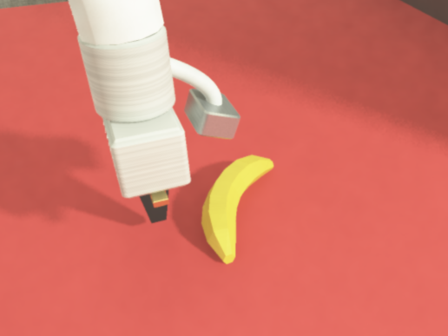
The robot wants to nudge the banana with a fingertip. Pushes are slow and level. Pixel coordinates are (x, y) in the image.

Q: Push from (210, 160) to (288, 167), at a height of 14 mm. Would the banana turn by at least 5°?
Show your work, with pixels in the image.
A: In the image, it goes mostly right.
The center of mass is at (230, 196).
The push's line passes above the center of mass.
Pushing right, above the center of mass, turns it clockwise.
Answer: Yes
